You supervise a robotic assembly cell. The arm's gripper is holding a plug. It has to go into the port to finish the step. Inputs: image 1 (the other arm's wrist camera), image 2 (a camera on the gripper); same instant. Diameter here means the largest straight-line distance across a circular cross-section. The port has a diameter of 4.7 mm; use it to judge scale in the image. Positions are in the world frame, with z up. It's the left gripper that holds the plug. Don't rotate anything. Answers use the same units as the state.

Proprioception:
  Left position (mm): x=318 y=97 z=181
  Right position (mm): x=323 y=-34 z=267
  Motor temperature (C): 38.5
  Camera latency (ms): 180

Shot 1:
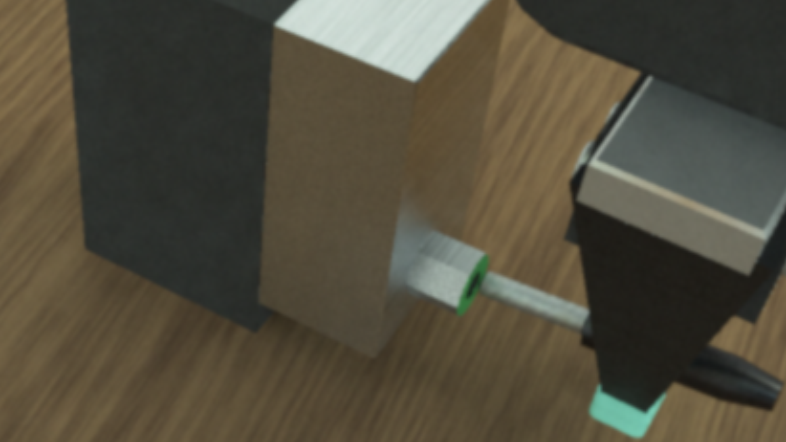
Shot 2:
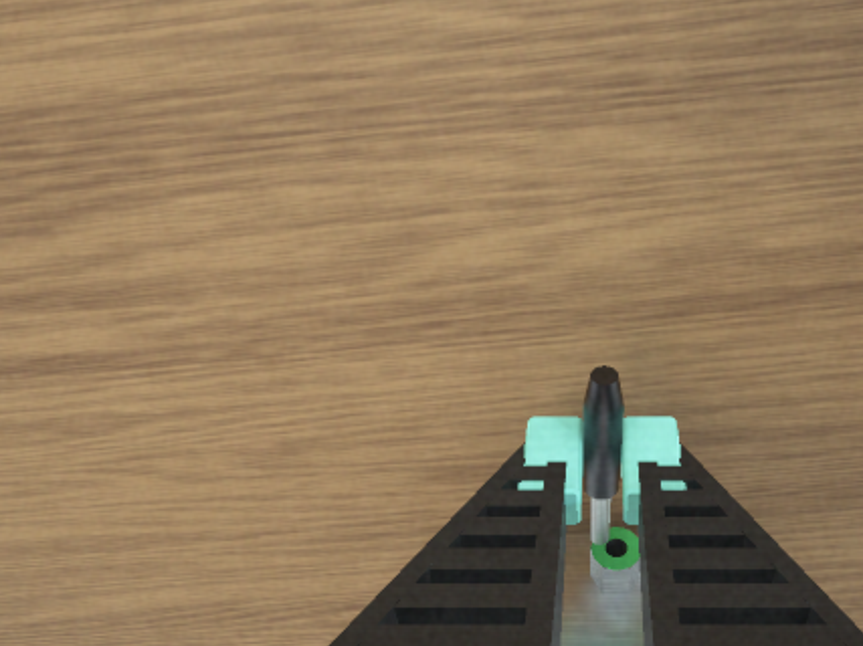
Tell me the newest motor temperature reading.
38.5 C
